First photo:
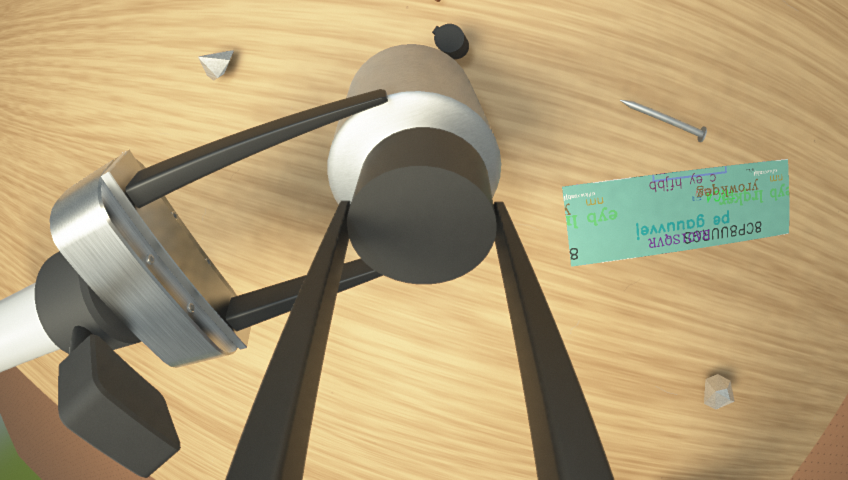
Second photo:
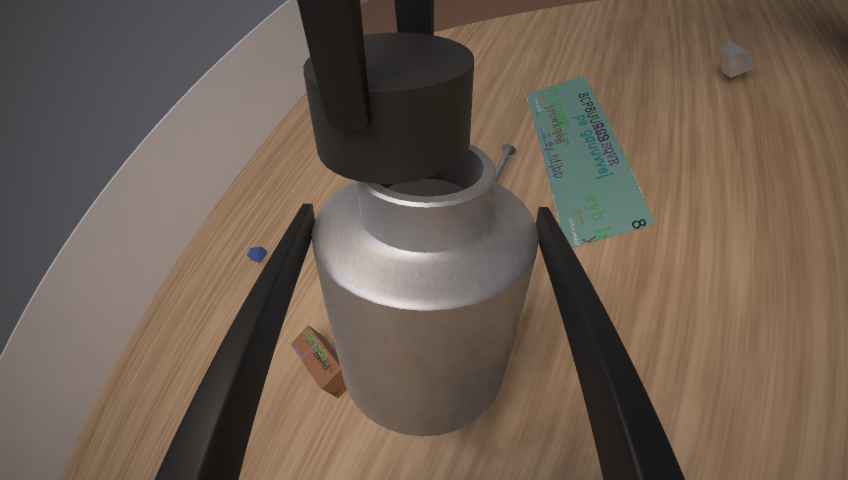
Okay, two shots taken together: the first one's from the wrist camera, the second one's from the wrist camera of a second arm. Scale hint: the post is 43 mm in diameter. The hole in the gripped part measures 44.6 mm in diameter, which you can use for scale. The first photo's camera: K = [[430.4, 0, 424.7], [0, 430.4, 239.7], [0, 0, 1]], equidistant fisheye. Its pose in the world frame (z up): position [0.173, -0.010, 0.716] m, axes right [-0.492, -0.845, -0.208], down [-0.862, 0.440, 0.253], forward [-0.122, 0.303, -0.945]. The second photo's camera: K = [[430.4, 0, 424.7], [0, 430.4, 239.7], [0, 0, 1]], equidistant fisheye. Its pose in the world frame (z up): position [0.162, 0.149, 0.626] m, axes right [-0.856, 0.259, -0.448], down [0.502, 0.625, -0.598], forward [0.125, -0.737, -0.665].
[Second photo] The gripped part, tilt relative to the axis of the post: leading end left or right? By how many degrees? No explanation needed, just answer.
1° right
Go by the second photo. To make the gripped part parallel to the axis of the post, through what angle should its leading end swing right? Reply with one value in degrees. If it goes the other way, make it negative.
-1
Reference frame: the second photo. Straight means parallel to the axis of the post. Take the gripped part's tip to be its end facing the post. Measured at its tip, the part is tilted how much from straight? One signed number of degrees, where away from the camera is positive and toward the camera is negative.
+4°
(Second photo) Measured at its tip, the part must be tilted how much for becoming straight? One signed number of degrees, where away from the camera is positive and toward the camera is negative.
-4°
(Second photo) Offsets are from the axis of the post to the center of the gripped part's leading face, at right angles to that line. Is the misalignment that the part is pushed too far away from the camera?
Yes
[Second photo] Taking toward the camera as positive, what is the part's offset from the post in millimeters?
-6.5 mm
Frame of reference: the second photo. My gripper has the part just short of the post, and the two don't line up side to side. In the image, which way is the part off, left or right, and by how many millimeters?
Left, 10.2 mm
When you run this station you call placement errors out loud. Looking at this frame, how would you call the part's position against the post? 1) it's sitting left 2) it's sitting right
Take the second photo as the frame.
1
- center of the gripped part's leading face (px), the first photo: (424, 185)
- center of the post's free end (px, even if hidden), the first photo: (416, 203)
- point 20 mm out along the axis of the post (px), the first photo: (418, 235)
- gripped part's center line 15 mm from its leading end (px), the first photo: (422, 209)
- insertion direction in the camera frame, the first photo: [-0.05, -0.63, 0.77]
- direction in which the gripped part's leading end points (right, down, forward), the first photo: [0.03, -0.63, 0.77]
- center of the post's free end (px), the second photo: (426, 164)
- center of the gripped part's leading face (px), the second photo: (393, 138)
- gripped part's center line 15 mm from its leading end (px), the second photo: (390, 95)
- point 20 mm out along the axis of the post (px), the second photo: (427, 103)
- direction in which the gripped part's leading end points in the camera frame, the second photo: [0.01, 0.71, 0.70]
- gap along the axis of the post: 5.7 mm
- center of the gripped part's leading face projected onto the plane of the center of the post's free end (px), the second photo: (393, 154)
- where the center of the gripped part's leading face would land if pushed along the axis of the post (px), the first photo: (423, 177)
